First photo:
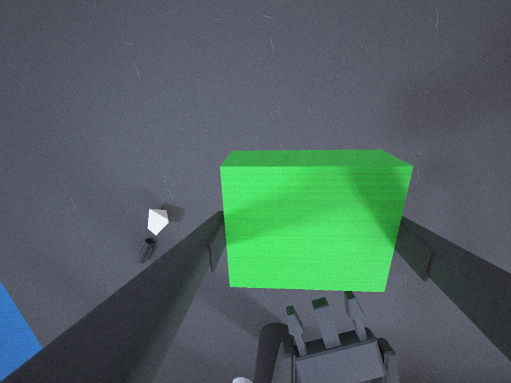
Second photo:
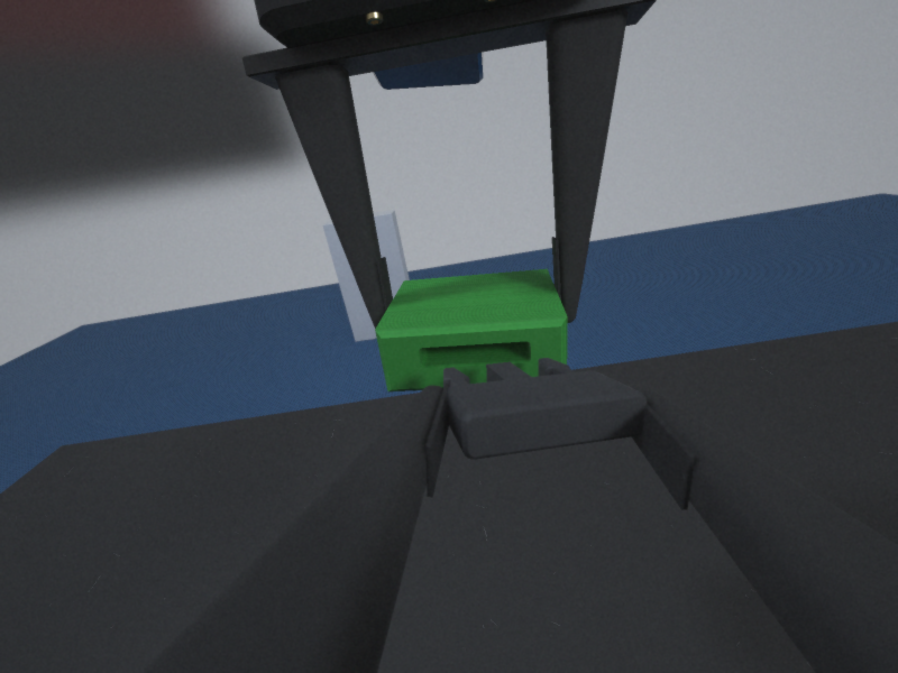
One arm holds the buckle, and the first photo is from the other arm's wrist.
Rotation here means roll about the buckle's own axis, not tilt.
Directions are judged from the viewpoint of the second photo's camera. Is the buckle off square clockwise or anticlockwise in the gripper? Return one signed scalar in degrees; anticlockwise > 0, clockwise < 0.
3.0

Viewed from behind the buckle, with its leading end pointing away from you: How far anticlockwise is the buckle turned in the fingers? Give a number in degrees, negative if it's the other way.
3.0
